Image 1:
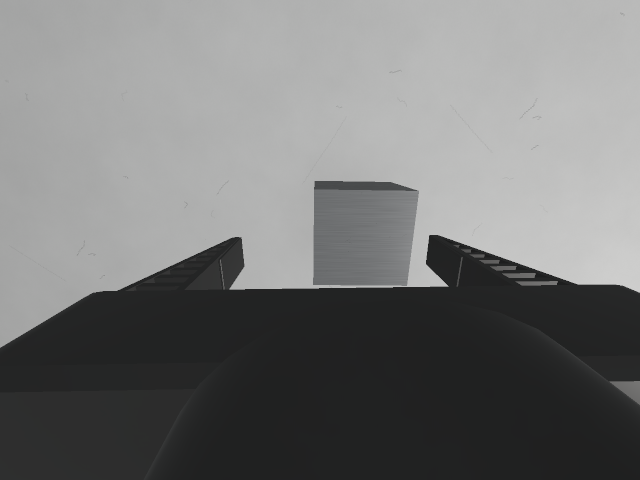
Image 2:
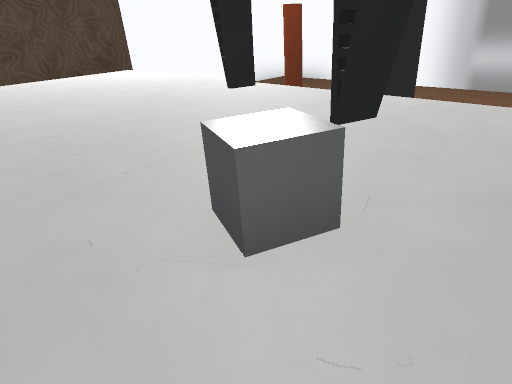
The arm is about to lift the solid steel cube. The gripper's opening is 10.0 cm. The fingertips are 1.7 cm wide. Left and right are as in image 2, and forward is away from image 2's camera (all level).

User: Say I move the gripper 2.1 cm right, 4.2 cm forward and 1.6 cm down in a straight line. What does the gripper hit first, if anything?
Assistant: Nothing
